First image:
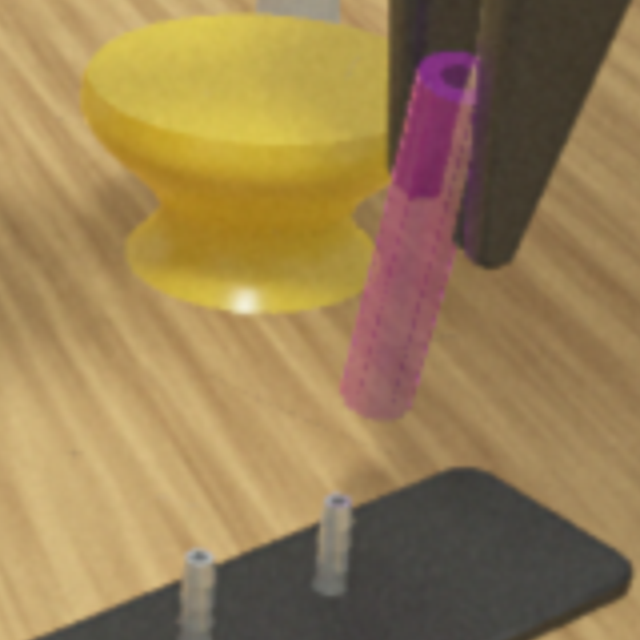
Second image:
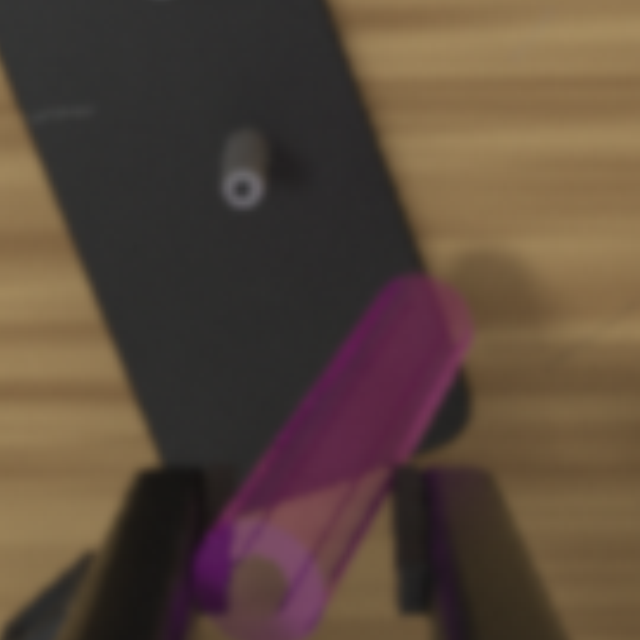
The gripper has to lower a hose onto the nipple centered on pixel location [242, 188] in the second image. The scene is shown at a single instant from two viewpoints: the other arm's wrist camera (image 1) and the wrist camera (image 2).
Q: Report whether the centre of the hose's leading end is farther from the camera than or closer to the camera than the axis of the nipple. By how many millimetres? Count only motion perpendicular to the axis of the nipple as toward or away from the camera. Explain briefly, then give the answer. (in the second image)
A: The second image: leading end at [423, 322], nipple at [242, 188]
The first image: leading end at [376, 396], nipple at [337, 501]
Let g be the gap along the axis, d the offset away from the second image's camera, and s the offset to the right in the second image
s ≈ 16.9 mm
In the second image it looks 10.6 mm out along the axis: 0.31 g + 0.94 d - 0.13 s = 10.6
In the first image it looks 14.2 mm out along the axis: 0.85 g + 0.23 d + 0.48 s = 14.2
Solving: g = 3.8 mm, d = 12.4 mm
So: 12.4 mm farther
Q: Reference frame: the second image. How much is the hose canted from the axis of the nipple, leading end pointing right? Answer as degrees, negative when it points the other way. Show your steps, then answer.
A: Leading end at [423, 322]
50 mm back along its center line: [265, 574]
If it were straight, that would be at [462, 591]
The difference has a component of 195.9 px left
At about 14.1 px/mm, that's 195.9 / 14.1 = 13.9 mm
Its back end leans asin(13.9 / 50) = 16° that way, so its leading end points right
So: 16
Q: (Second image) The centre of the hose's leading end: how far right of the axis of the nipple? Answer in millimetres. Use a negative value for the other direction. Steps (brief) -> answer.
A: Leading end at [423, 322], nipple at [242, 188]
Gap along the axis ≈ 3.8 mm
Pushed straight on, it lands at [421, 307]
Its miss has a component of 175.3 px right
Scale that way ≈ 10.36 px/mm
Offset = 175.3 / 10.36 = 16.9 mm
So: 16.9
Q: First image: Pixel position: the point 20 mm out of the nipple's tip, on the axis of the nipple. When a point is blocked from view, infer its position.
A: [351, 359]
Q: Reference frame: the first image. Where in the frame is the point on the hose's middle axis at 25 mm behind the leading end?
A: [413, 253]
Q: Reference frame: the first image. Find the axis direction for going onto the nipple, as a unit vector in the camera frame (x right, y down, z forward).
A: [-0.02, 0.86, 0.52]
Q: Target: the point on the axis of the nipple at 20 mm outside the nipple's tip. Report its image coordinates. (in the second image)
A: [234, 261]
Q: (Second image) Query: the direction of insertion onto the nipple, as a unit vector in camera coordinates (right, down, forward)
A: [0.00, -0.17, 0.98]
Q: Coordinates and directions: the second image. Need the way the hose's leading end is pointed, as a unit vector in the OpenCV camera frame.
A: [0.28, -0.16, 0.95]
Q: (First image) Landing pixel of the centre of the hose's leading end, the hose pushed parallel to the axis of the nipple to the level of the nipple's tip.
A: [373, 421]
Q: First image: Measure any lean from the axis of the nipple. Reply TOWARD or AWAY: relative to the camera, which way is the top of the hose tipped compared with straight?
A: TOWARD
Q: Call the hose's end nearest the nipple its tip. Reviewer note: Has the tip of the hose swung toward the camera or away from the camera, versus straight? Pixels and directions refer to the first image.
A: The tip has swung 15° away from the camera.
